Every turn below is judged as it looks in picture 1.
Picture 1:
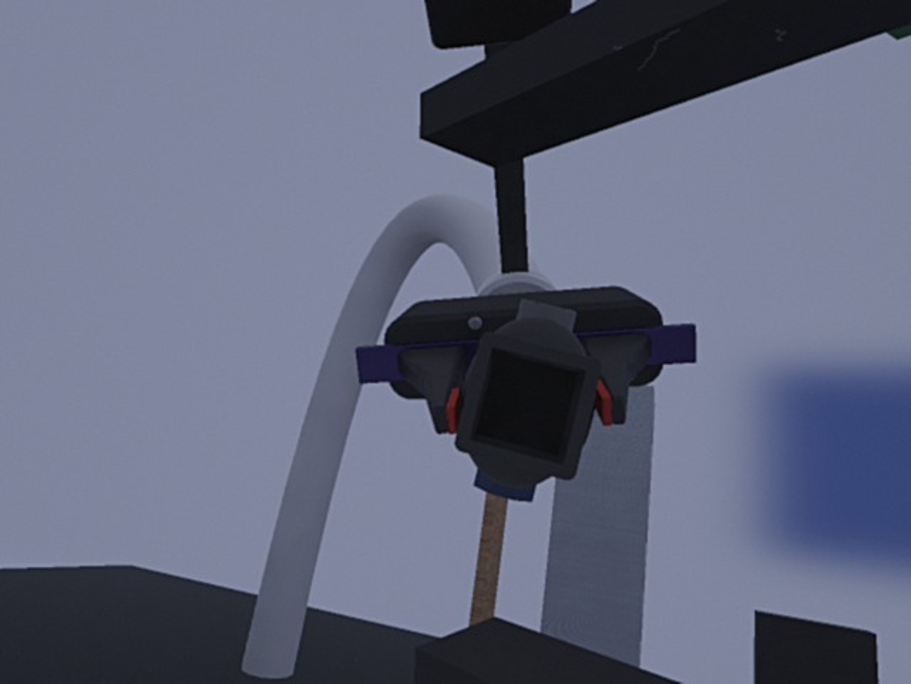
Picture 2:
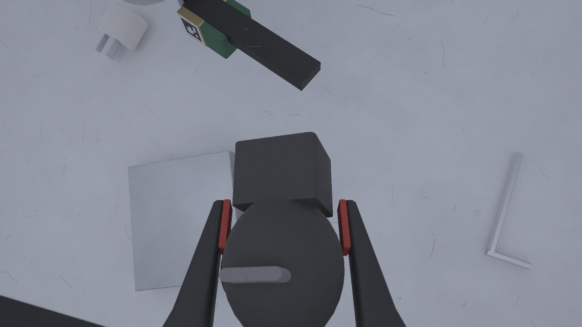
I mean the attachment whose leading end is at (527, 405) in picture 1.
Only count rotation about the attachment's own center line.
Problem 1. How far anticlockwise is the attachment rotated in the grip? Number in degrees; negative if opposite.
-18
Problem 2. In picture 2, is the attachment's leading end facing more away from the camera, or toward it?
Away
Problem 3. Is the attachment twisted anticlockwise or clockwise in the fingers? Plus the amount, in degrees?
18° clockwise
